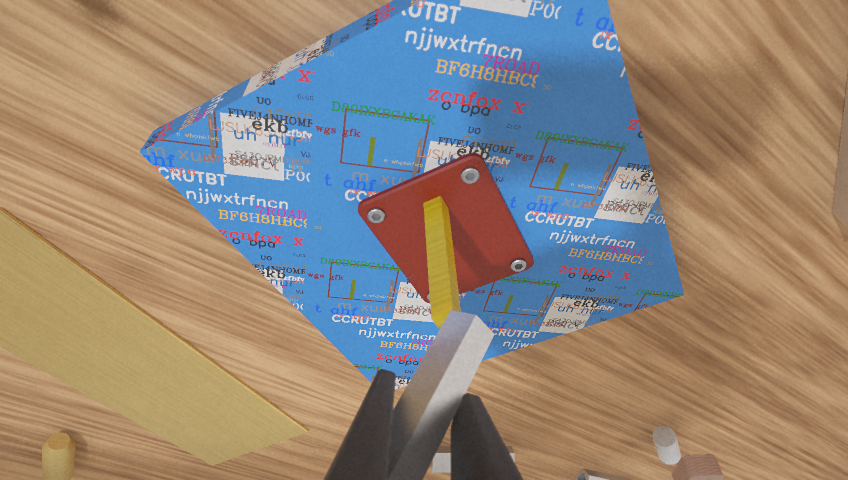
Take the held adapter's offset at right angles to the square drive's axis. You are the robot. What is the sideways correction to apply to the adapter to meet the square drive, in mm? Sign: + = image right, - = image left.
-6 mm
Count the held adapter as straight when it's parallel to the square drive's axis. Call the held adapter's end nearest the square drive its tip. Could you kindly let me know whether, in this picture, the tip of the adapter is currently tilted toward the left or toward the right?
The tip is tilted toward the right.
